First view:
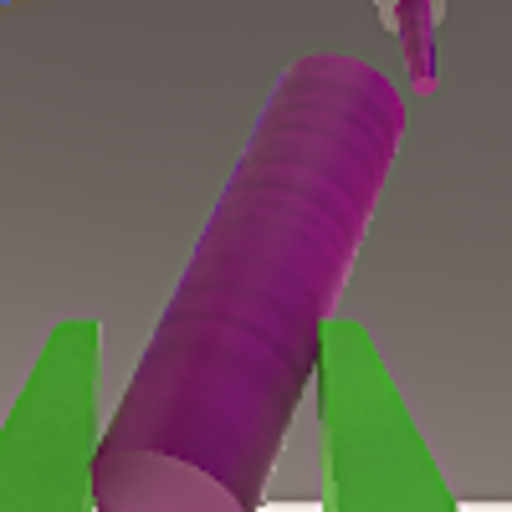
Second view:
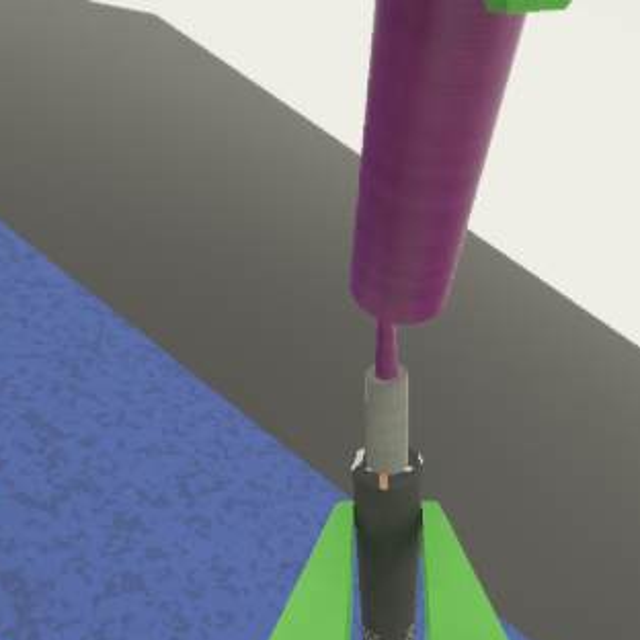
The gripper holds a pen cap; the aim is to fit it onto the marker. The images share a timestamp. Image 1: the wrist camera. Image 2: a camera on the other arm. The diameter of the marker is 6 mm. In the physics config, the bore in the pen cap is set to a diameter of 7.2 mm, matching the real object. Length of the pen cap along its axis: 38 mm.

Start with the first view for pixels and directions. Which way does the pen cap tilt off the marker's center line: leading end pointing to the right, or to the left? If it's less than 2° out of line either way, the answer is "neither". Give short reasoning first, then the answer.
Leading end at (339,108)
30 mm back along its center line: (209,407)
If it were straight, that would be at (370,427)
The difference has a component of 157.6 px to the left
At about 16.45 px/mm, that's 157.6 / 16.45 = 9.6 mm
Its rear end leans asin(9.6 / 30) = 19° that way, so its leading end points to the right
=> right
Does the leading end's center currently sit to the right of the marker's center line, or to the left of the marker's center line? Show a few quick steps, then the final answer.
Leading end at (339,108), marker at (425,85)
Gap along the axis ≈ 4.5 mm
Pushed straight on, it lands at (335,70)
Its miss has a component of 86.5 px to the left
Scale that way ≈ 13.18 px/mm
Offset = 86.5 / 13.18 = 6.6 mm
=> left
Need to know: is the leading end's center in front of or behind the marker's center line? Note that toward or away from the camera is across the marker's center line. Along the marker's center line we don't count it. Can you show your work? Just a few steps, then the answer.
The first view: leading end at (339,108), marker at (425,85)
The second view: leading end at (398,289), marker at (385,300)
Let g be the gap along the axis, d the offset away from the first view's camera, and s the offset to the right in the first view
s ≈ -6.6 mm
In the first view it looks 0.5 mm out along the axis: 0.63 g + 0.77 d + 0.03 s = 0.5
In the second view it looks 1.0 mm out along the axis: 0.9 g + 0.24 d + 0.36 s = 1.0
Solving: g = 4.5 mm, d = -2.8 mm
=> in front
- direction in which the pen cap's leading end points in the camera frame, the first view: [0.32, -0.70, 0.64]
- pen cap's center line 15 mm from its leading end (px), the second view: (425,144)
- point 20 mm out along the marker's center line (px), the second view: (384,96)
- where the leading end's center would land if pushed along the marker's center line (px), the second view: (398,330)
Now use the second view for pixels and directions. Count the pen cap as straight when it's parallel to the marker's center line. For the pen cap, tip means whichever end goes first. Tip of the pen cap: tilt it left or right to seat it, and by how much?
Right by 8°
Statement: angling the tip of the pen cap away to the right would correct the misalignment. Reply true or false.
true
